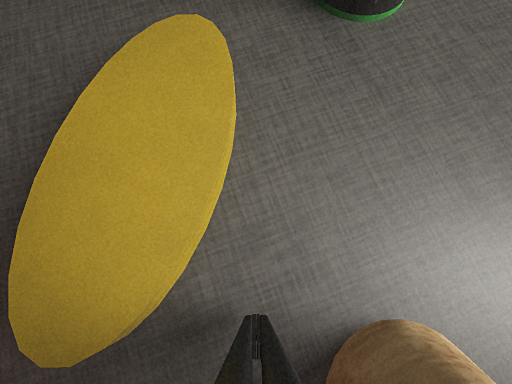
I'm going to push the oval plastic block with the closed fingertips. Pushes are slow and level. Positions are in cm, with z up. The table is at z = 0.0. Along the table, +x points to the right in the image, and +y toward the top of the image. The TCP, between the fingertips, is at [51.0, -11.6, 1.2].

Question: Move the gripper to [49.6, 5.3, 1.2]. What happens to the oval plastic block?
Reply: It slides along with almost no turn.
